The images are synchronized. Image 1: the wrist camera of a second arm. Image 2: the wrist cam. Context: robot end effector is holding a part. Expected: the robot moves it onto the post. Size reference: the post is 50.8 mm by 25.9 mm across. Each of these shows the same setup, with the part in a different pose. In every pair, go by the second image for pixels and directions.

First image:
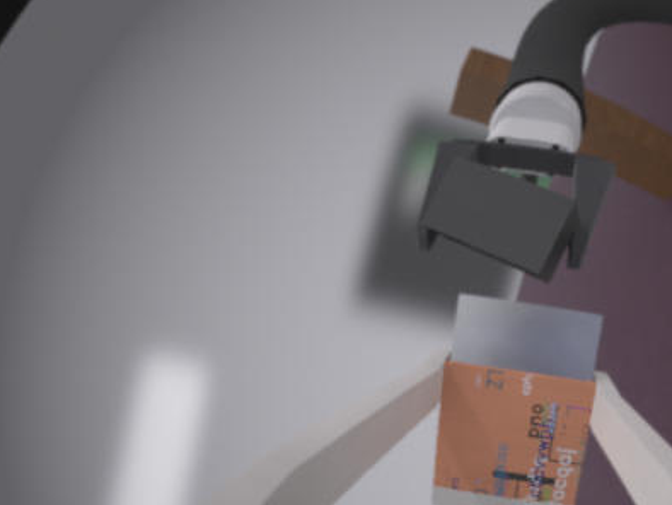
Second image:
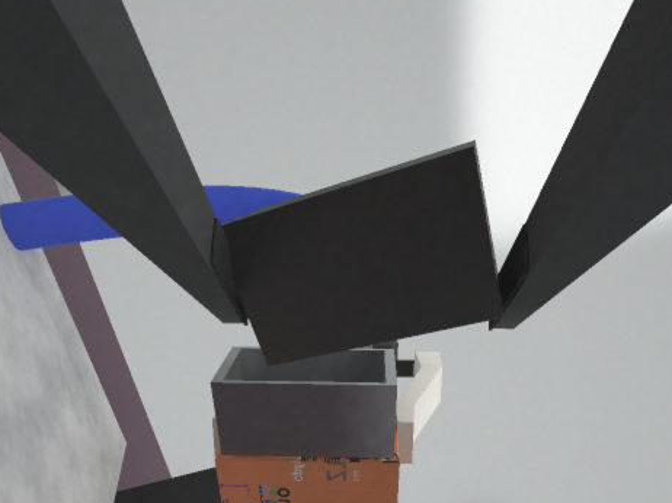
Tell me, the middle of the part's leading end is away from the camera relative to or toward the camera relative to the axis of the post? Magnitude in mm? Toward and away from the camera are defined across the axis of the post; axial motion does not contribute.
toward, 18 mm
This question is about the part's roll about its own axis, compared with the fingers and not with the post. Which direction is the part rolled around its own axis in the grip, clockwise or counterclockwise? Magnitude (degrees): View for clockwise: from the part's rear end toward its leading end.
clockwise, 11 degrees
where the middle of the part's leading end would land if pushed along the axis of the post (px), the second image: [384, 392]

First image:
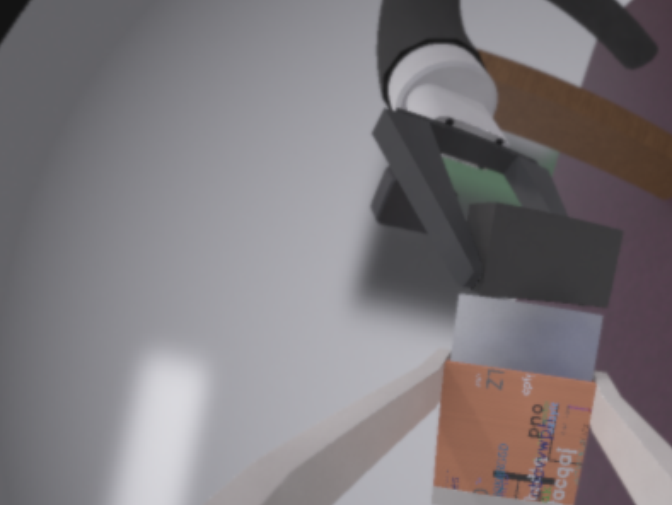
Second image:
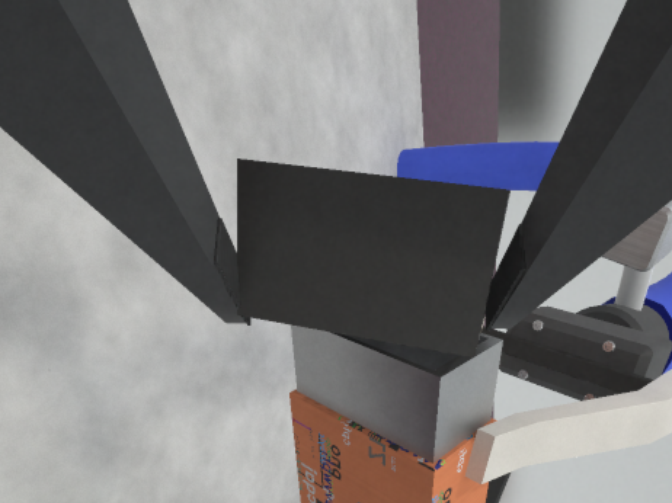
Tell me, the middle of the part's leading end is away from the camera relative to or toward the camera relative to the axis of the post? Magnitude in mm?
toward, 7 mm
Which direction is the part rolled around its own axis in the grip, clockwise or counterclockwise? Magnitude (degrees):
clockwise, 14 degrees
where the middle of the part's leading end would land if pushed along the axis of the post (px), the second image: [367, 338]

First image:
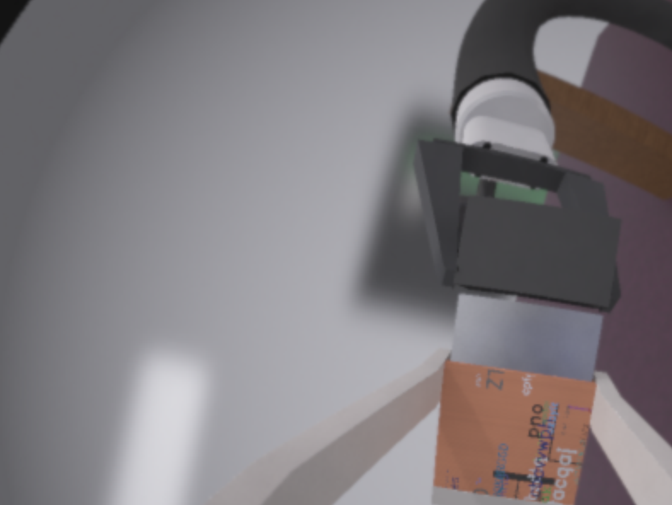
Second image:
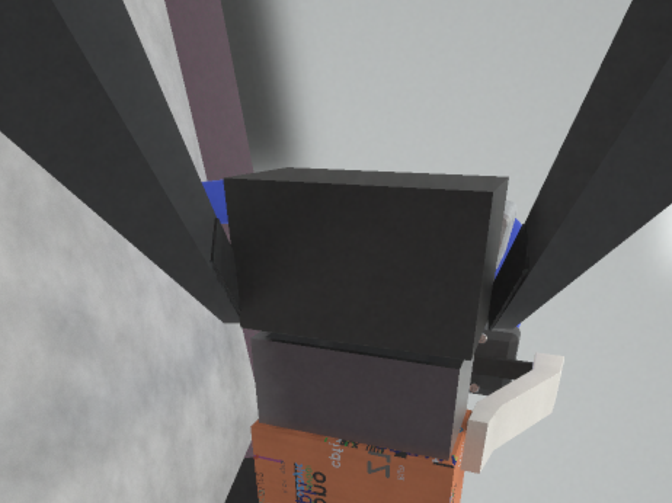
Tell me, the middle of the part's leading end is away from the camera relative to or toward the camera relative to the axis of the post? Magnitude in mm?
0 mm
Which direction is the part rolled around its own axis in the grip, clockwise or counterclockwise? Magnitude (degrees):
clockwise, 18 degrees
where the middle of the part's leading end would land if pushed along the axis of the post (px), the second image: [369, 334]

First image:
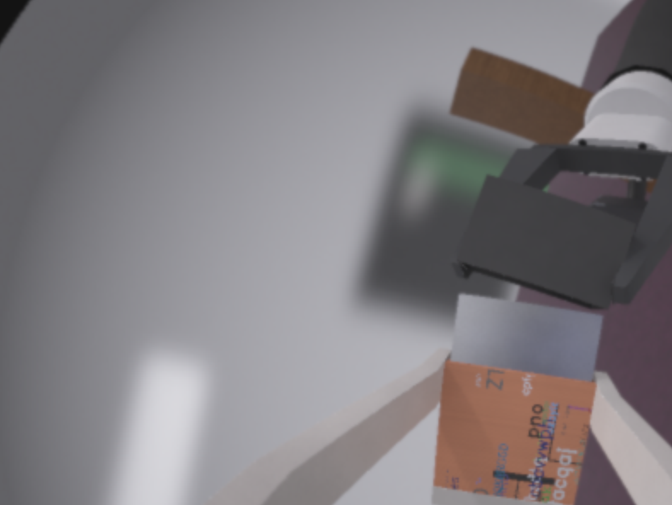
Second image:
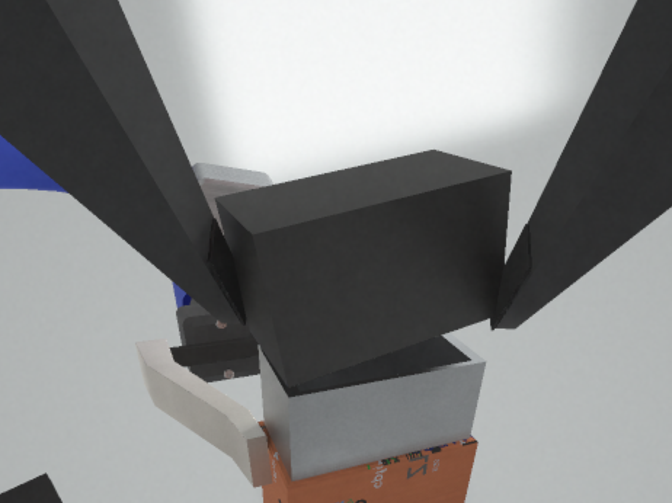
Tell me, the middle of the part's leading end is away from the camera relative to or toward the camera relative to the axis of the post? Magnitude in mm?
away, 3 mm
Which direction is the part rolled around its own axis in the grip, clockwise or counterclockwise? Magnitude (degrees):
counterclockwise, 27 degrees
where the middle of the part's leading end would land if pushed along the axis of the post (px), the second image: [370, 347]

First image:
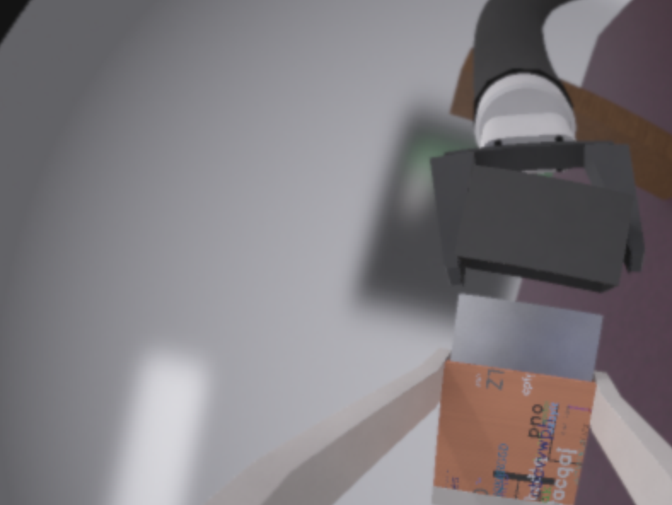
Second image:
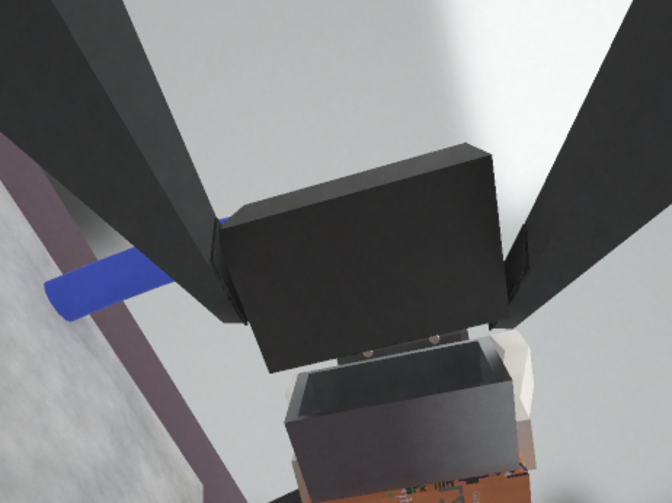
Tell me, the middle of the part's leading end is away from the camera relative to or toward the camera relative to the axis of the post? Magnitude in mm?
away, 9 mm
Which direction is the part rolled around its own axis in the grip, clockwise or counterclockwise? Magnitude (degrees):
0 degrees
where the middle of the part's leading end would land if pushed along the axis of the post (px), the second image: [392, 361]
